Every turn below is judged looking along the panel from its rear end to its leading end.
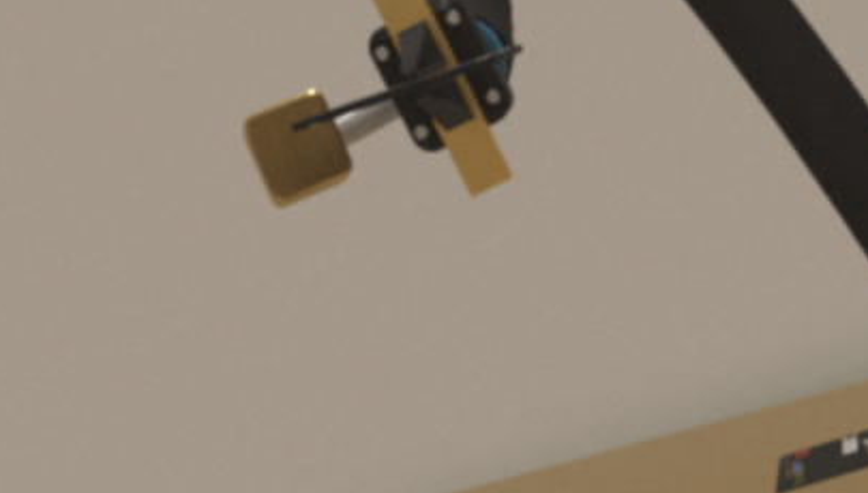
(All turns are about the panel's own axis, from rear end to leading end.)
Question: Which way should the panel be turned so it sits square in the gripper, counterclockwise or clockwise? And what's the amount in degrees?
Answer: clockwise, 7°
